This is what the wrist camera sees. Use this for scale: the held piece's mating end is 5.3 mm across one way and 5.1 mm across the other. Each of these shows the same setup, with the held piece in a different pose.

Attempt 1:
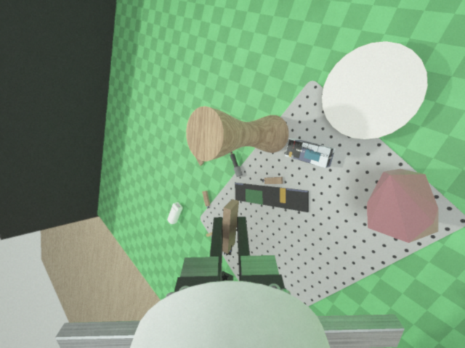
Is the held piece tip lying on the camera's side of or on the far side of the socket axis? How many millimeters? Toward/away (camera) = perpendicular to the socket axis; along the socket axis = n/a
Far side, 2.3 mm

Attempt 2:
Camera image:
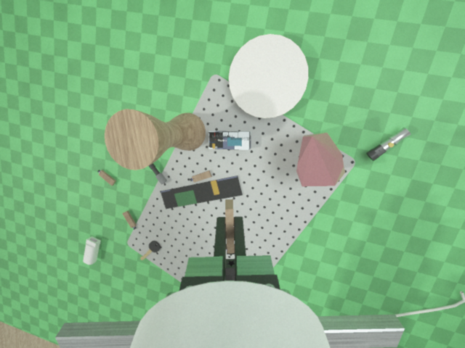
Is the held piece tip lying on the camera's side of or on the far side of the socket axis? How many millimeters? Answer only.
0.0 mm

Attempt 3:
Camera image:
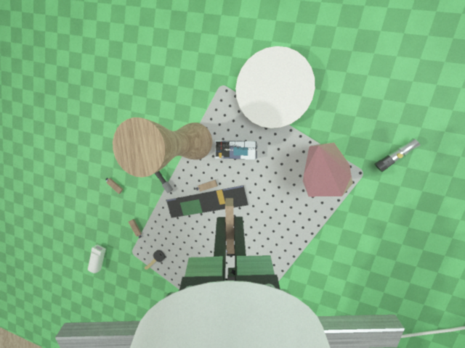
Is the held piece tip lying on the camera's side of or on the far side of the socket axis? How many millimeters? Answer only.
Far side, 2.5 mm

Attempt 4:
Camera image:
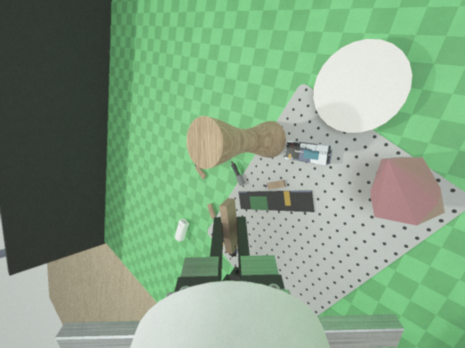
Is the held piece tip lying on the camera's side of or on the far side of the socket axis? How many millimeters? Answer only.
Camera's side, 3.8 mm
